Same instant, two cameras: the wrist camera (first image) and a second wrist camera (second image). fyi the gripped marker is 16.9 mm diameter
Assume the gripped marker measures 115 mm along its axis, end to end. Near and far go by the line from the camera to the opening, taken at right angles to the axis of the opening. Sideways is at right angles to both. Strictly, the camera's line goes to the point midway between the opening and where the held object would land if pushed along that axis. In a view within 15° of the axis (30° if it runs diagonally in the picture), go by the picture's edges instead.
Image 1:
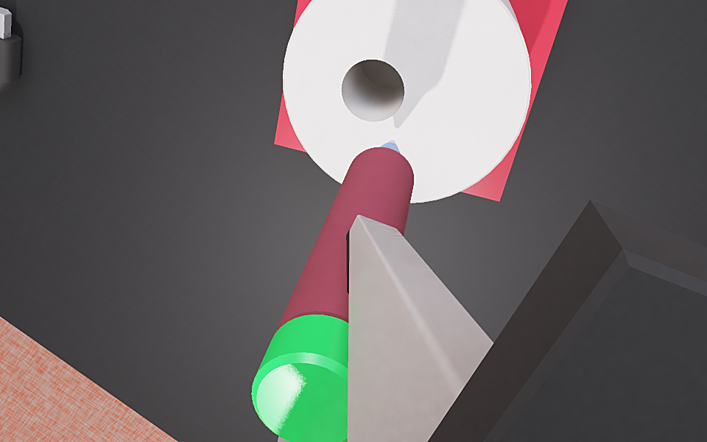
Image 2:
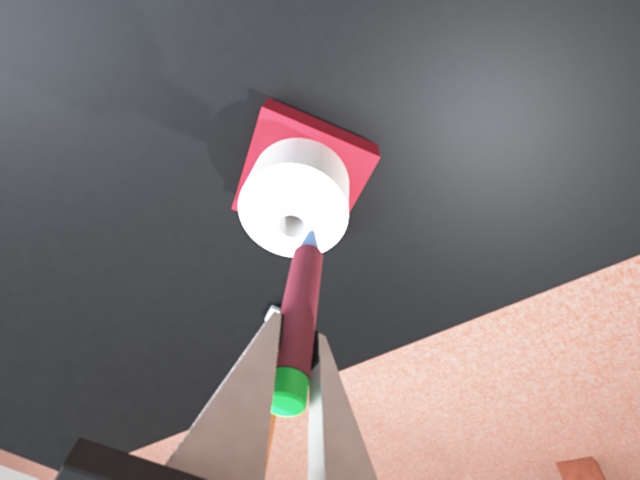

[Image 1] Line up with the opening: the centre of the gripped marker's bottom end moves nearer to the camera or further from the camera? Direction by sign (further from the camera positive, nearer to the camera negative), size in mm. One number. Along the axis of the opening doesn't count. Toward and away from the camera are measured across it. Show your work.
Image 1: leading end at (392, 142), opening at (372, 91)
Image 2: leading end at (312, 227), opening at (291, 226)
Let g be the gap along the axis, d the offset away from image 1's camera, and s the offset to the right in image 1
s ≈ 10.7 mm
In image 1 it looks 10.4 mm out along the axis: 0.28 g + 0.96 d - 0.09 s = 10.4
In image 2 it looks -2.7 mm out along the axis: 0.59 g + 0.23 d - 0.78 s = -2.7
Solving: g = 5.6 mm, d = 10.2 mm
So: -10.2
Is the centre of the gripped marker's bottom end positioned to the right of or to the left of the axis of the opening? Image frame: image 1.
Right
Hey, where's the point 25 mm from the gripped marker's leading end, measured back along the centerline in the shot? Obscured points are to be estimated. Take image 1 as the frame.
(382, 174)
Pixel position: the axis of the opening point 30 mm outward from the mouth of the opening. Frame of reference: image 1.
(357, 121)
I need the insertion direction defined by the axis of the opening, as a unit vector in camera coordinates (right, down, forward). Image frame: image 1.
[0.15, -0.42, 0.89]
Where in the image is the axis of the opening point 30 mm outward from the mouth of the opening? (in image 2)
(284, 255)
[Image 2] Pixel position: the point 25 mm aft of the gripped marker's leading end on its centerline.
(308, 252)
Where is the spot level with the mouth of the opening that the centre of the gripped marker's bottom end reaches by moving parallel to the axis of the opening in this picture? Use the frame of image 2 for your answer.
(313, 222)
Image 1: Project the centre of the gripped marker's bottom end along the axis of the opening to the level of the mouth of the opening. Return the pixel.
(394, 136)
